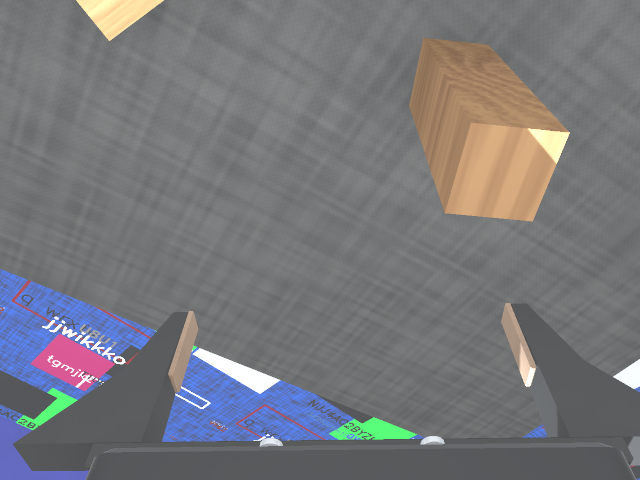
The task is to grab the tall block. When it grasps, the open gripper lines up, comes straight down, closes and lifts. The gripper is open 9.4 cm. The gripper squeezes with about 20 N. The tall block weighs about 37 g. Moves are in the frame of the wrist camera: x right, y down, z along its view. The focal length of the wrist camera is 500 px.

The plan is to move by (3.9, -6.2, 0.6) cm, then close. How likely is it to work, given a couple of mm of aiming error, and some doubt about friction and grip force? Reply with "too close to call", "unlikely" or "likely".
likely

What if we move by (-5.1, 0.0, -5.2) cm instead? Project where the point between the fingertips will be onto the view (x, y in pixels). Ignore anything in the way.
(108, 354)

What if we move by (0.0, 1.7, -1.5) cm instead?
(350, 385)
